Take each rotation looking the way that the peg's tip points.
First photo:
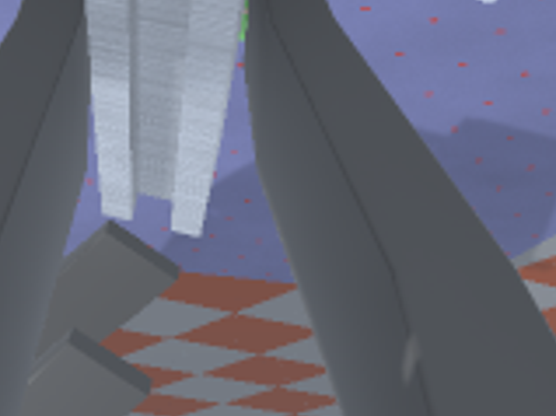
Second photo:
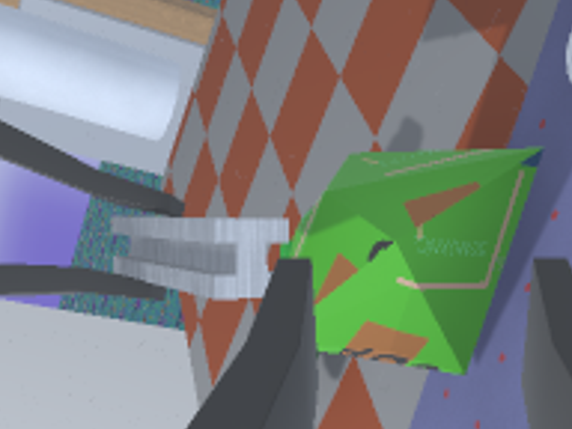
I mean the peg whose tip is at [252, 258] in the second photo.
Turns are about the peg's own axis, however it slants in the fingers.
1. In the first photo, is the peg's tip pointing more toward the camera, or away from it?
Away
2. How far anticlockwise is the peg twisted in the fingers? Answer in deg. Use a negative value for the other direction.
-14
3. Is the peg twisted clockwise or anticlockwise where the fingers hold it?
Clockwise
